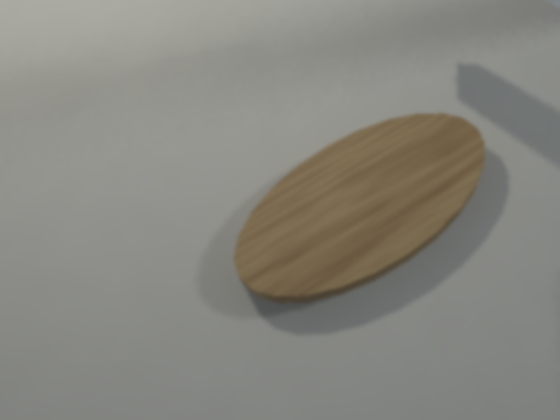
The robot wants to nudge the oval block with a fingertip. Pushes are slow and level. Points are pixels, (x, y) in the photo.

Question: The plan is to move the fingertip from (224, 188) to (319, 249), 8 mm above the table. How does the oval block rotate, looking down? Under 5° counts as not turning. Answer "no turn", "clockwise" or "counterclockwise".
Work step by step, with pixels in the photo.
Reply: In the photo, it goes mostly right.
The center of mass is at (366, 202).
The push's line passes below the center of mass.
Pushing right, below the center of mass, turns it counterclockwise.
Answer: counterclockwise
